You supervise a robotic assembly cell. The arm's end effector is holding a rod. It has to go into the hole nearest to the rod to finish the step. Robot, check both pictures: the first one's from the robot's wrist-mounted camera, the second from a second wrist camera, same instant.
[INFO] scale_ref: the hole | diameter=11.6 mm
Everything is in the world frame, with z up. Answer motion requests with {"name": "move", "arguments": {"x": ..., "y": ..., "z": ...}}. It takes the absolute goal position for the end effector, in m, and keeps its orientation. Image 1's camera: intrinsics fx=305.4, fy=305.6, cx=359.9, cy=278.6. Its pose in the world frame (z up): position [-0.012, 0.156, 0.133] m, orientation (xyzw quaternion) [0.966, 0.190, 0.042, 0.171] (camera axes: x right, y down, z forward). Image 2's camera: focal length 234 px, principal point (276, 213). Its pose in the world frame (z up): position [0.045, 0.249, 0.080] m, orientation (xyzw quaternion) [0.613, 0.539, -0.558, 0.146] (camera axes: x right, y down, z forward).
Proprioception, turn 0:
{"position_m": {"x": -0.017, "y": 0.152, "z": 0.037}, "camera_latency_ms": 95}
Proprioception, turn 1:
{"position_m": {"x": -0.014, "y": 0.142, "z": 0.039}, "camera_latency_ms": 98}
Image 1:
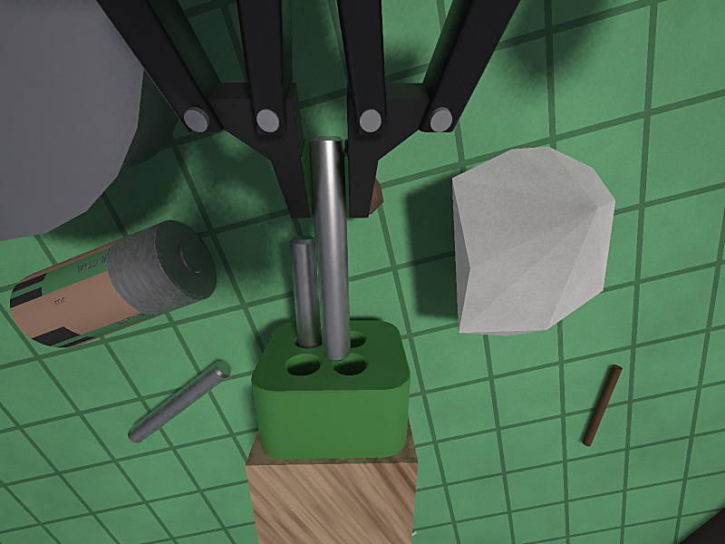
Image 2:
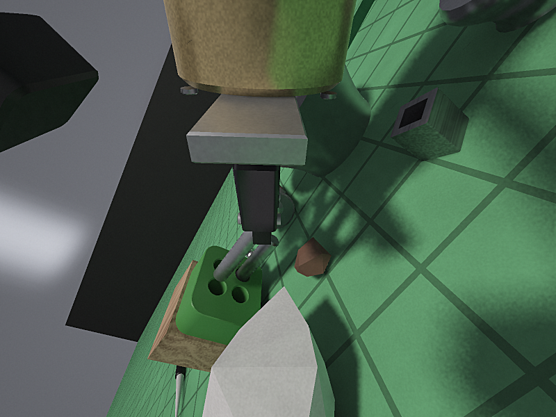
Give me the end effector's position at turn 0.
{"x": -0.017, "y": 0.152, "z": 0.037}
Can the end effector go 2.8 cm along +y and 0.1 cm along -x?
{"name": "move", "arguments": {"x": -0.015, "y": 0.170, "z": 0.039}}
